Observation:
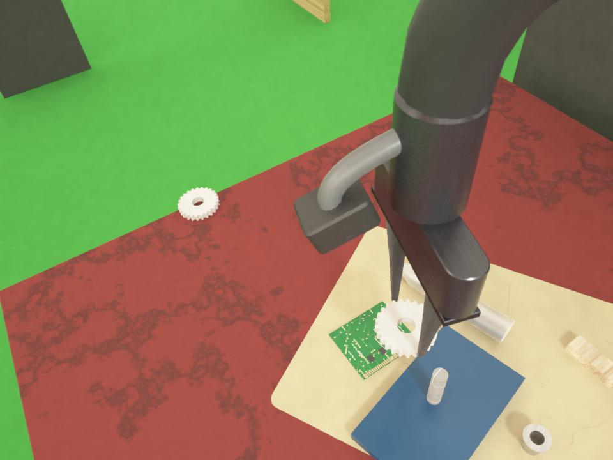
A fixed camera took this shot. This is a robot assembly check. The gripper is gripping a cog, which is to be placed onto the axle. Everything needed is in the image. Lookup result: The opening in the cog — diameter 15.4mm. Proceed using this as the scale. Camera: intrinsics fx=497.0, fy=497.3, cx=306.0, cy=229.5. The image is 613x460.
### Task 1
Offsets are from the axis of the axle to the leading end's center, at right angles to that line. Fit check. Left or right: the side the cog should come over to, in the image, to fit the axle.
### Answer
Right

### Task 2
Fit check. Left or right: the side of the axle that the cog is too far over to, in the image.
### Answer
Left

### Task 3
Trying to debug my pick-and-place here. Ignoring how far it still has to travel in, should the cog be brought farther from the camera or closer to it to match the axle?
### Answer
Closer

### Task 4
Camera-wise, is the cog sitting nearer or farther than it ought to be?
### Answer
farther

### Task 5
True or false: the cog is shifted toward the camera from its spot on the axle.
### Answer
False
